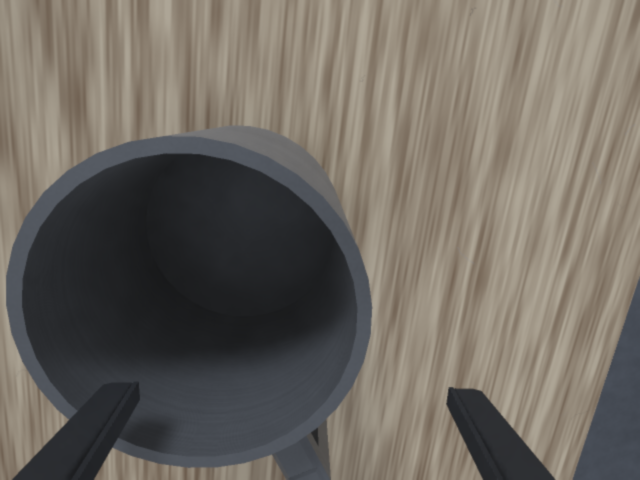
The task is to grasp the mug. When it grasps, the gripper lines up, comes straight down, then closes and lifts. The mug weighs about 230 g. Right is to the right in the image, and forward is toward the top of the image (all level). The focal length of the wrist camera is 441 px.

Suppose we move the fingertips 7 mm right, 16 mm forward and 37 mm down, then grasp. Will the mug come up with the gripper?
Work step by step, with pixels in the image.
Open fingertips: [199, 274] and [436, 281]
Their height above the table: 48 mm
Way in: clear.
The fingers overlap it by 37 mm from their tips.
Width at the pads: 3 mm
Once gripped, the pads press on it head-on.
Weight: about 230 g
Center of mass: [236, 269], 38 mm horizontally from the middle of where it's gripped
The pads can hold that.
Answer: Yes.

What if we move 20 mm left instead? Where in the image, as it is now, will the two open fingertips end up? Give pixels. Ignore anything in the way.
[56, 392] and [368, 397]

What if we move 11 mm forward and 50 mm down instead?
[188, 276] and [405, 282]

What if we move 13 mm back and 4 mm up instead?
[140, 444] and [447, 447]

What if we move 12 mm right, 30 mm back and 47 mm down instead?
[227, 383] and [431, 387]

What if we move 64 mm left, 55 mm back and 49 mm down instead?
[31, 442] and [233, 444]

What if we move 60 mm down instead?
[197, 293] and [398, 299]

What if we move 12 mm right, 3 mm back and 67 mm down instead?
[234, 293] and [424, 298]
